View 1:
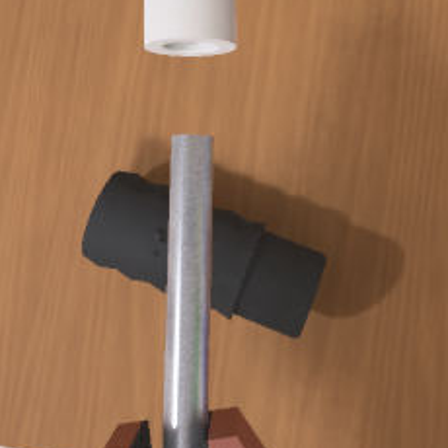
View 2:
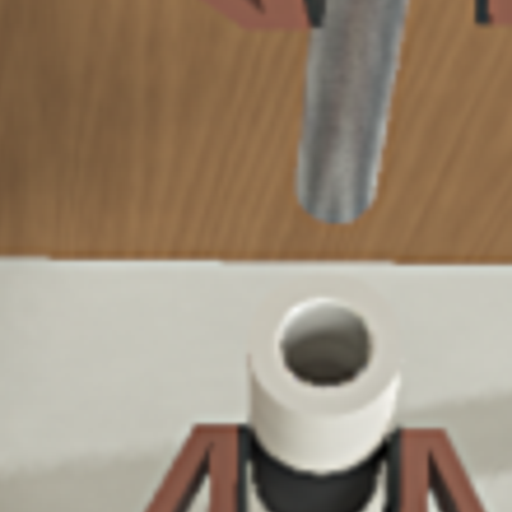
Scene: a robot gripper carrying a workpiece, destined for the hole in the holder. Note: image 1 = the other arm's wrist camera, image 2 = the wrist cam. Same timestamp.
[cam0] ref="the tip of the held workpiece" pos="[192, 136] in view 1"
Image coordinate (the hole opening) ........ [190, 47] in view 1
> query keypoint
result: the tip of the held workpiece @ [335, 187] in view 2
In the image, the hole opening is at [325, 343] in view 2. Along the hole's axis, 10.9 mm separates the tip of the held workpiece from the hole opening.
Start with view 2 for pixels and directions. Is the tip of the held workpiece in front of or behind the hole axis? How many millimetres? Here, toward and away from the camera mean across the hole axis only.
8.1 mm behind
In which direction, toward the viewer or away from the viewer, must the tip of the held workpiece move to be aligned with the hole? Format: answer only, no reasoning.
Toward
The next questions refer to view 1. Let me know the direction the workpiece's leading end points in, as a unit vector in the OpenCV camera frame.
[0.02, -0.98, 0.18]
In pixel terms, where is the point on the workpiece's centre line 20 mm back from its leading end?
[188, 286]
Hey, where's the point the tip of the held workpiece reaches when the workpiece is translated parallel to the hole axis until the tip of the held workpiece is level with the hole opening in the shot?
[192, 59]
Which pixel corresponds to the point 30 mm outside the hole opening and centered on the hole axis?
[190, 285]
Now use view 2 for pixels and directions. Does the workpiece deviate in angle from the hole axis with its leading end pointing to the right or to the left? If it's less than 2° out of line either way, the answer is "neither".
neither
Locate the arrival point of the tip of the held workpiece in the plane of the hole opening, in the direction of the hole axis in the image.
[330, 248]
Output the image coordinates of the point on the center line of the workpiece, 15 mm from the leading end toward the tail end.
[348, 89]
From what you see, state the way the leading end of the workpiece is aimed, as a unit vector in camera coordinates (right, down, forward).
[-0.16, 0.37, 0.92]
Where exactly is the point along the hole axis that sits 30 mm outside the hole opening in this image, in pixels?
[339, 168]
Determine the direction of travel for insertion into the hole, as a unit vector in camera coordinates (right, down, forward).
[-0.13, 0.38, 0.92]
